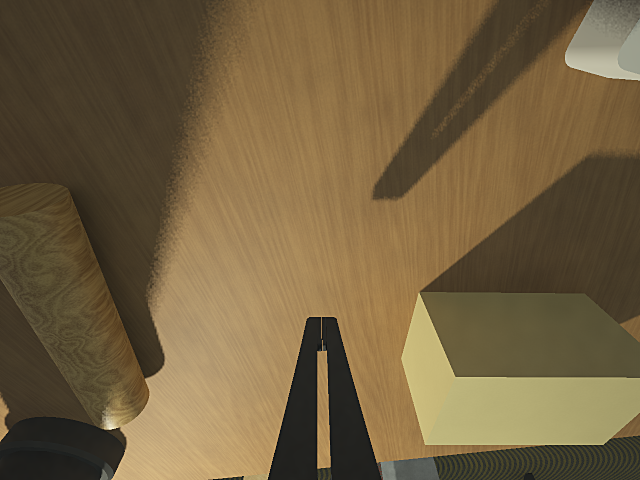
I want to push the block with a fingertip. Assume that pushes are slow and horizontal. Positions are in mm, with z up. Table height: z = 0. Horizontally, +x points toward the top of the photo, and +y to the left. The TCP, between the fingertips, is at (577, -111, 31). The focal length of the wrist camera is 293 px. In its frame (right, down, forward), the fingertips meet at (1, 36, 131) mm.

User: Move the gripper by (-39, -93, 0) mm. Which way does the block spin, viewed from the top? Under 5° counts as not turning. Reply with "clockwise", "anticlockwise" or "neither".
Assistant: neither
